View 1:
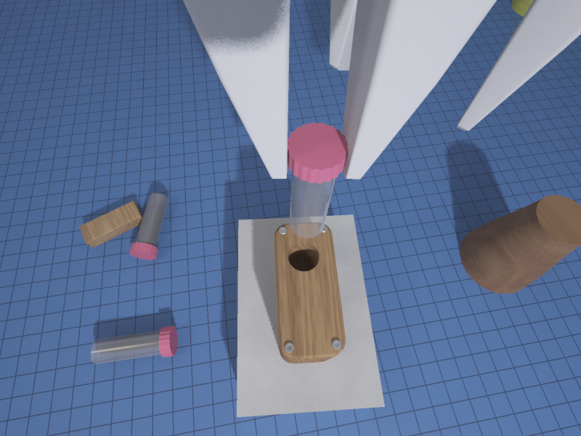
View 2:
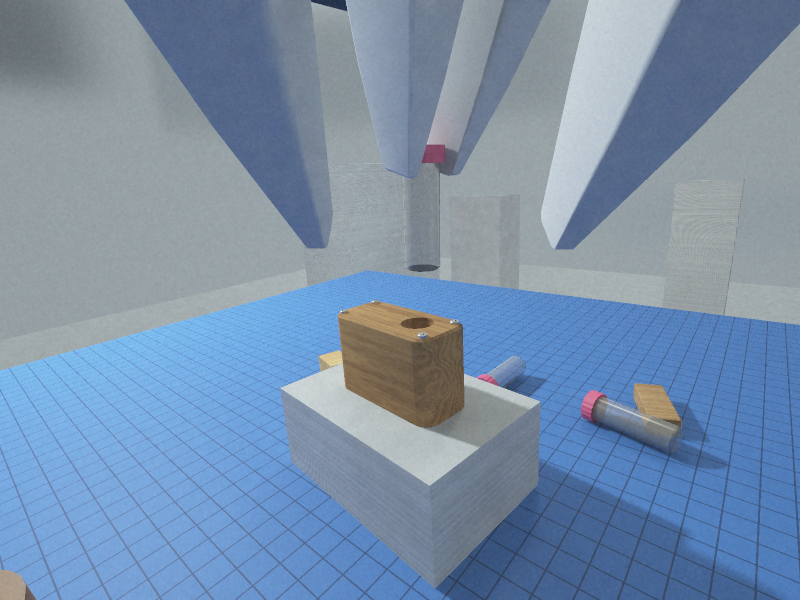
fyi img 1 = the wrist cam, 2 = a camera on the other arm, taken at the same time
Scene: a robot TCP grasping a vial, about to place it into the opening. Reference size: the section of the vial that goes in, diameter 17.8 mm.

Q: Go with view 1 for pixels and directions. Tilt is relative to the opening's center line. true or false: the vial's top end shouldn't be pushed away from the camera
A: true
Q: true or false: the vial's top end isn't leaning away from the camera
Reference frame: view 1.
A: false
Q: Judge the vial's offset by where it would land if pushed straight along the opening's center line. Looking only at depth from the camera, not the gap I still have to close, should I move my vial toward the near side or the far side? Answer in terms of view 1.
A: Toward the near side.
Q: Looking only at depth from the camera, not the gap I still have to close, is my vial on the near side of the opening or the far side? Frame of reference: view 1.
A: It's on the far side.
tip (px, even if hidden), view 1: [306, 223]
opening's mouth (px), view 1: [303, 256]
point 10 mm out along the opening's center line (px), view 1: [304, 250]
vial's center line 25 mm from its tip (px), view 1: [310, 196]
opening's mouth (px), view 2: [417, 322]
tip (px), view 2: [422, 267]
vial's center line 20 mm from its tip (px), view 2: [422, 228]
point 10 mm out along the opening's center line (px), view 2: [416, 305]
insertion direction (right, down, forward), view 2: [0.06, 0.96, 0.26]
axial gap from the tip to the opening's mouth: 31 mm
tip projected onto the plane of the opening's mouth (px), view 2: [425, 325]
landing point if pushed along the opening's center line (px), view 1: [303, 245]
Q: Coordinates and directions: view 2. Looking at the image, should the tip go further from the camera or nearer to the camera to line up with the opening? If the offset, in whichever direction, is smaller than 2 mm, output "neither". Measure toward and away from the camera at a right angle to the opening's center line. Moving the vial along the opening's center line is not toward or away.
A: further
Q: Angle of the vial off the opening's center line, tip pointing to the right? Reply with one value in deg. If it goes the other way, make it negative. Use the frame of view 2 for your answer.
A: -1.9
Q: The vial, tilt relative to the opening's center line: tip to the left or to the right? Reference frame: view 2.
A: left
